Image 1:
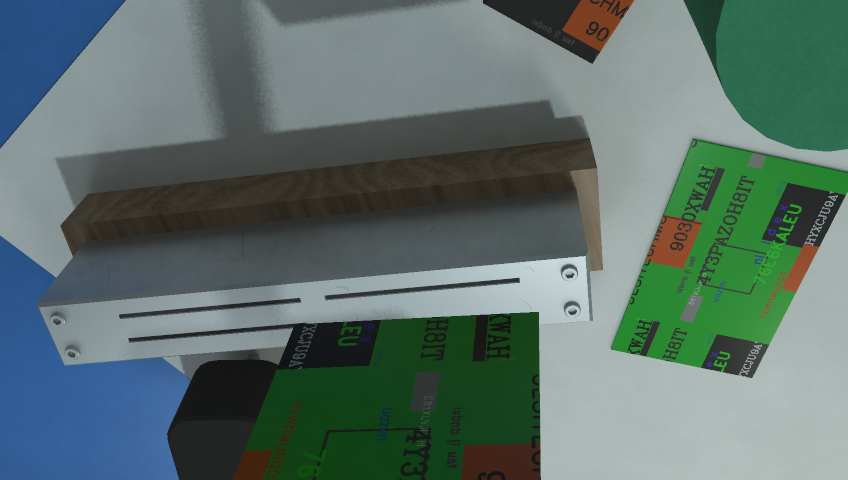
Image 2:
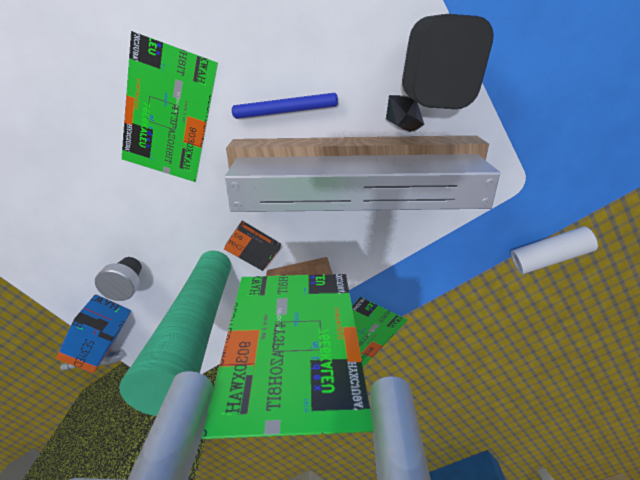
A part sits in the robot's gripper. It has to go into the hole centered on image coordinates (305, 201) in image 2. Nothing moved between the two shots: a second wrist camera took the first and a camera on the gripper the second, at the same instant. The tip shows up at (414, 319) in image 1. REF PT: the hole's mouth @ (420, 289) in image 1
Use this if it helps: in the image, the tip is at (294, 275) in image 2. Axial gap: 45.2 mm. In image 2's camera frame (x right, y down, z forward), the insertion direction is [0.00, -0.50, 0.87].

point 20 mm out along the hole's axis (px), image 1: (415, 332)
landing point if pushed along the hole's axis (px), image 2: (298, 233)
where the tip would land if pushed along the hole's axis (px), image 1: (427, 219)
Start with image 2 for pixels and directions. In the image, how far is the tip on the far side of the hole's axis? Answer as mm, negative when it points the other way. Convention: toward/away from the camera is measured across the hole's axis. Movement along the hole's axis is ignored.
22.1
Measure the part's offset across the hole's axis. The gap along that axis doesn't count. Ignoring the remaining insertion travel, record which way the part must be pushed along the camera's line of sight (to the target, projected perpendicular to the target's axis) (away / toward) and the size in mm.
Toward, 22.1 mm
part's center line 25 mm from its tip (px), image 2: (293, 307)
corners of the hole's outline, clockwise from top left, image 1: (328, 295), (514, 278), (515, 282), (329, 299)
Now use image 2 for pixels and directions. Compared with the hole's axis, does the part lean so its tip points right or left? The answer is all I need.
left
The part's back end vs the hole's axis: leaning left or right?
right
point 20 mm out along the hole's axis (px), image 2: (304, 216)
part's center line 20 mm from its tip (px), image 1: (402, 378)
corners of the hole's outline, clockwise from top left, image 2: (261, 201), (349, 200), (349, 202), (262, 203)
